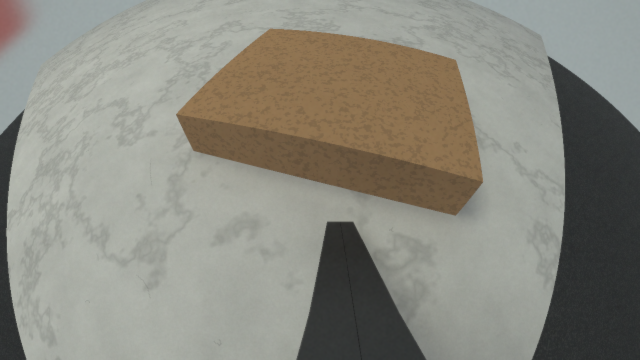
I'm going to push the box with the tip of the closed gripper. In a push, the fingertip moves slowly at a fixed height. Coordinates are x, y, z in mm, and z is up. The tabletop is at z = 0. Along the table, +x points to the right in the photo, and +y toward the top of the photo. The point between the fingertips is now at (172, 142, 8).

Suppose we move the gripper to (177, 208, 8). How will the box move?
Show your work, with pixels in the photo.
The push goes from (339, 227) to (342, 135).
In the photo, it goes mostly up.
The center of mass is at (341, 91). Projected to the push's height, it's at (340, 101).
The push's line passes through the center of mass.
Pushing up, through the center of mass, slides it with almost no turn.
Answer: It slides along with almost no turn.
